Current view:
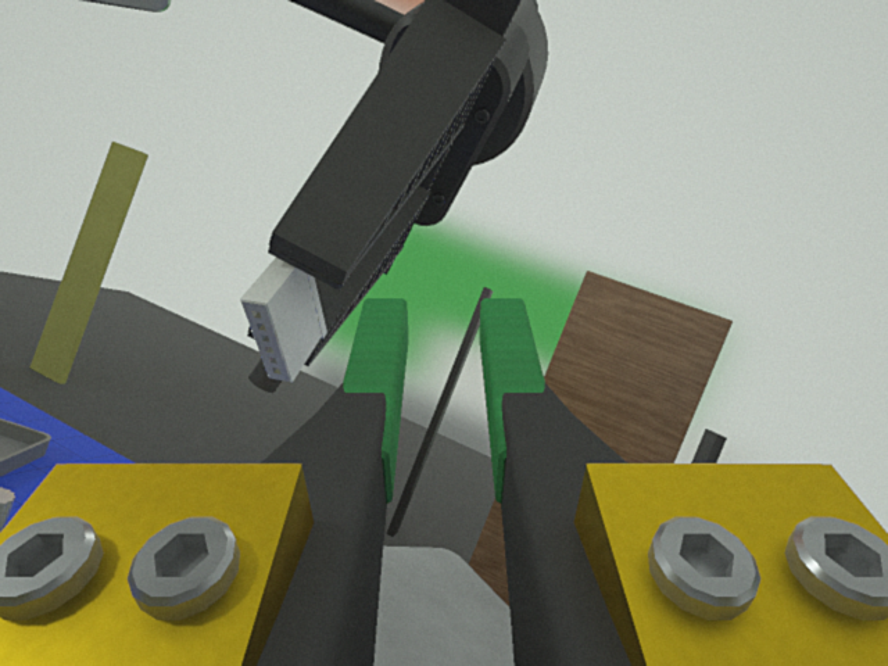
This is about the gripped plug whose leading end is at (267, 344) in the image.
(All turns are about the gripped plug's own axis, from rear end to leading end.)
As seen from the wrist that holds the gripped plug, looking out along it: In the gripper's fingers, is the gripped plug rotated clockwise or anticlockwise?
clockwise

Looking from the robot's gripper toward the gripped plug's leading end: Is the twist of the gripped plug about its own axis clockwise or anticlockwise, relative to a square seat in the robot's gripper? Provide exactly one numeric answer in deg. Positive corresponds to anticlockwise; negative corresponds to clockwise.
-26
